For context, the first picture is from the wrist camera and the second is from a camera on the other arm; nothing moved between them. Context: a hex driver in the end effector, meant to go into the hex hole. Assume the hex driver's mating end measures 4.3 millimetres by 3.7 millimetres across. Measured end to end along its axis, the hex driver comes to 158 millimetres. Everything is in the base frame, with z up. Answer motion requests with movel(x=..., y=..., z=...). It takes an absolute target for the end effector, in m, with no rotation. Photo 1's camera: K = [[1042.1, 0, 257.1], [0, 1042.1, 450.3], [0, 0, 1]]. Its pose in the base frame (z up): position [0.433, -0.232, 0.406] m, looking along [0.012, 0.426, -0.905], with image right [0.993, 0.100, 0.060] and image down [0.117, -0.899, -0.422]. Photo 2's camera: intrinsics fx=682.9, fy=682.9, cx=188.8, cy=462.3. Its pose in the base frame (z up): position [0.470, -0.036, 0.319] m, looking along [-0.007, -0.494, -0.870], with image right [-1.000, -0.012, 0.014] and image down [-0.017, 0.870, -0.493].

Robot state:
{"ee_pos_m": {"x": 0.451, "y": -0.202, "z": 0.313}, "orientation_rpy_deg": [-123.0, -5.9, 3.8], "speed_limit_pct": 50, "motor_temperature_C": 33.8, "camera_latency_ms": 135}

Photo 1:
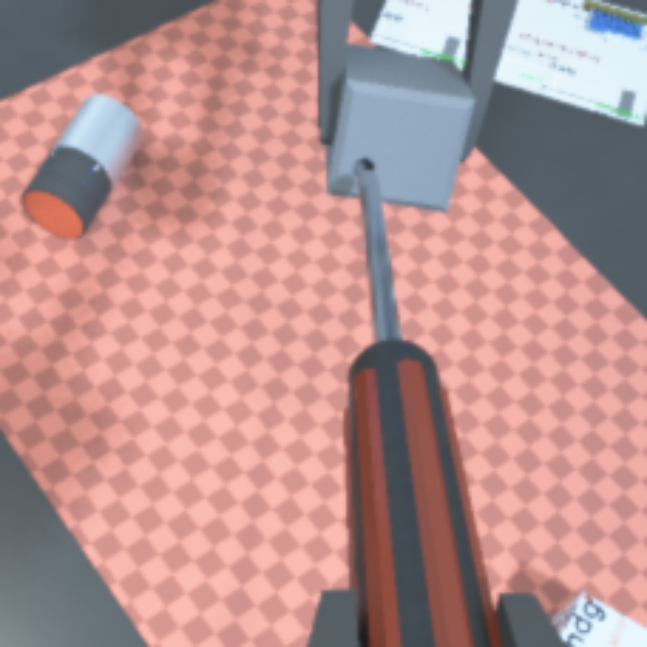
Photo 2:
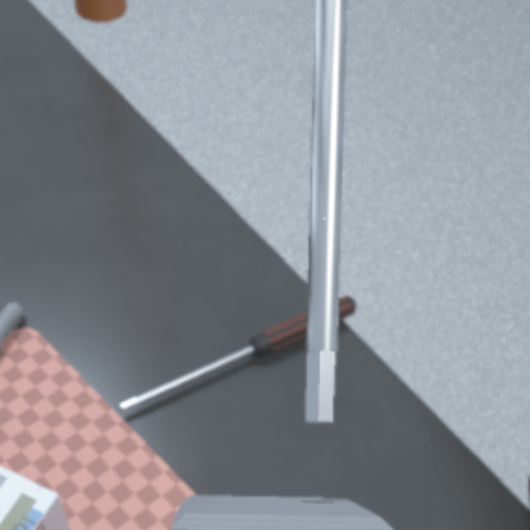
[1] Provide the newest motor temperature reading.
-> 33.8 C
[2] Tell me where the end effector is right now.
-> {"x": 0.451, "y": -0.202, "z": 0.313}
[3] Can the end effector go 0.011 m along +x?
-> movel(x=0.462, y=-0.202, z=0.313)
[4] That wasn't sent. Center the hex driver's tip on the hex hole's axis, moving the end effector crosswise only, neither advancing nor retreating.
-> movel(x=0.451, y=-0.203, z=0.312)
